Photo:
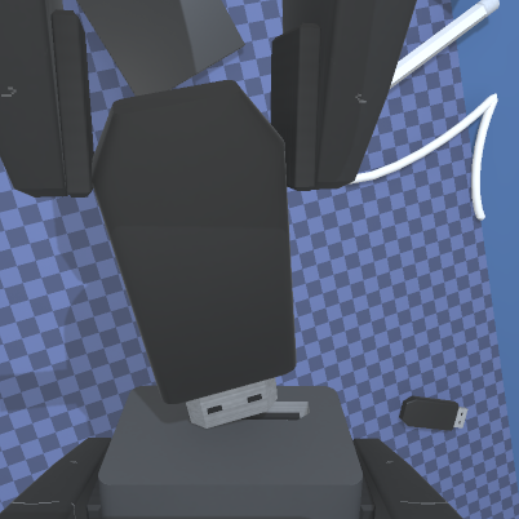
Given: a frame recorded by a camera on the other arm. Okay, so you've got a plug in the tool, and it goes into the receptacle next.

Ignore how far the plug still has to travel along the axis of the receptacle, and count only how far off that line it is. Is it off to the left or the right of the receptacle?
left
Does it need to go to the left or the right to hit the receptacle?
right
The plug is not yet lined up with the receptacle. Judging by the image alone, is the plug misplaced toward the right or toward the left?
Toward the left
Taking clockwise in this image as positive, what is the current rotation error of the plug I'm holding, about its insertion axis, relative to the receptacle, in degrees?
-13.4°
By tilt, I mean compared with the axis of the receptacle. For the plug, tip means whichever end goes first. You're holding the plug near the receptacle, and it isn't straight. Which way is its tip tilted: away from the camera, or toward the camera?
away
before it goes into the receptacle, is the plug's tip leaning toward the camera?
no
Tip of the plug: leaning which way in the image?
Right
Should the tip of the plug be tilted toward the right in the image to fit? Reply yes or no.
no
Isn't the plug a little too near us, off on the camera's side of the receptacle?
Yes
